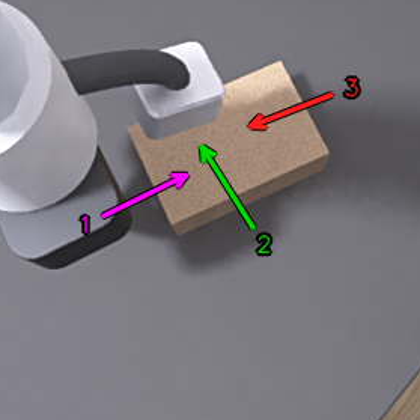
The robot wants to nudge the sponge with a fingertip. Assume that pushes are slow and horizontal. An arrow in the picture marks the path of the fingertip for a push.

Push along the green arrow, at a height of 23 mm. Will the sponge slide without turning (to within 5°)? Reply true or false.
false

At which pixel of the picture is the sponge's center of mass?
(228, 149)

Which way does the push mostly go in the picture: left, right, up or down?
up

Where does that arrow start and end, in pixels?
From (252, 227) to (202, 147)
